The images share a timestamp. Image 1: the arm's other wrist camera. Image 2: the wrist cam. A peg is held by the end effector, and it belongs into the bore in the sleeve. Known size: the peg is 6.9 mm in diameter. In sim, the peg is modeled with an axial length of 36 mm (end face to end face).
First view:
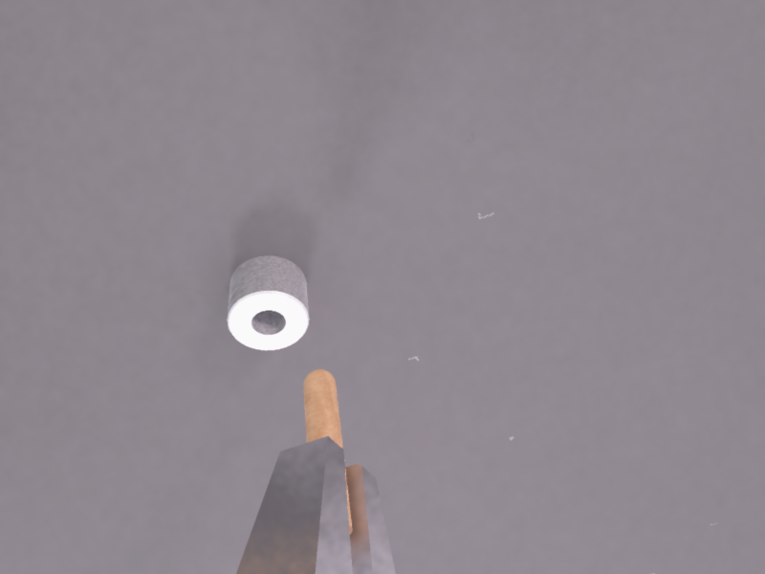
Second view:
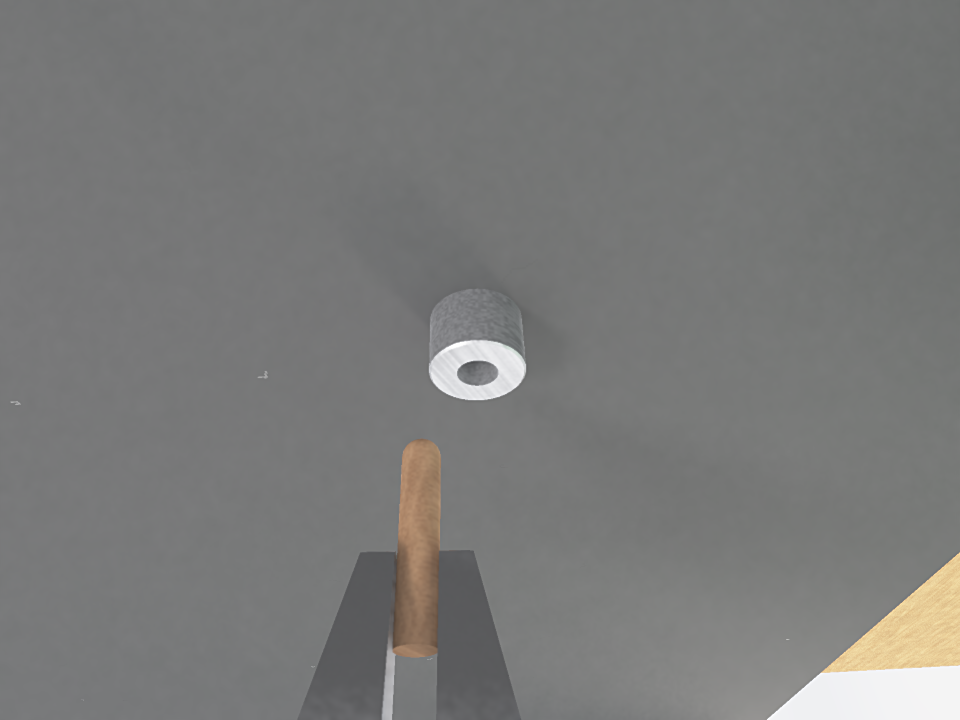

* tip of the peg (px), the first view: (318, 373)
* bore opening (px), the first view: (268, 322)
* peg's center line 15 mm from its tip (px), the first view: (323, 430)
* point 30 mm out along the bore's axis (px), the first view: (268, 433)
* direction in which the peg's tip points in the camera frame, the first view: [-0.15, -0.64, 0.76]
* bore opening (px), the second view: (477, 373)
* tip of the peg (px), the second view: (422, 441)
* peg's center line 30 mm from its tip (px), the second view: (416, 608)
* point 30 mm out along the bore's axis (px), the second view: (482, 523)
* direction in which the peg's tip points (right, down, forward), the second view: [-0.03, -0.78, 0.62]
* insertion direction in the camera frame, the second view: [-0.03, -0.78, 0.62]
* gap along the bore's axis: 11 mm
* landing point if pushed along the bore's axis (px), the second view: (423, 392)
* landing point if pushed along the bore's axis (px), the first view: (315, 337)
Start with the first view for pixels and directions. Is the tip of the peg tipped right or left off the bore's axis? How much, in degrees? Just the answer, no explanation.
0.0°
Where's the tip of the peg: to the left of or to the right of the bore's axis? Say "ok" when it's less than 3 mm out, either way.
right
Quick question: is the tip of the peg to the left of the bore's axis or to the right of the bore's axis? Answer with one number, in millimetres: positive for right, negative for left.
10
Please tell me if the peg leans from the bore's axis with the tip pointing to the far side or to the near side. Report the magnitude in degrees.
0.0°
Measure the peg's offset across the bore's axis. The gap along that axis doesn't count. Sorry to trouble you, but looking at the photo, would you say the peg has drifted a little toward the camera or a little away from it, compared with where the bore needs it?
away
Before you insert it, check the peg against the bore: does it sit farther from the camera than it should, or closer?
Farther
